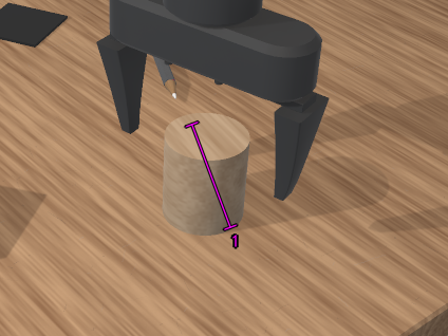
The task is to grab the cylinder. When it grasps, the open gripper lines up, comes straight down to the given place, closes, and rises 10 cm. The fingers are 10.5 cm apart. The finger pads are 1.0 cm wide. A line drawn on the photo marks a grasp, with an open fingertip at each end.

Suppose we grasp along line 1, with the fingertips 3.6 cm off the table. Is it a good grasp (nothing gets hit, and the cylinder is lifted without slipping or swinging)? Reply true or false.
true
